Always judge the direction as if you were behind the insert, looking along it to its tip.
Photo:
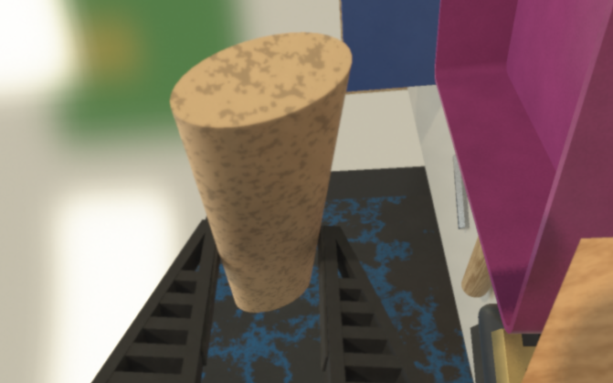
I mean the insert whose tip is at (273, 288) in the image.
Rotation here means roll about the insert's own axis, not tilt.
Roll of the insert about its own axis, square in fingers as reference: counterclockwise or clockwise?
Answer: counterclockwise
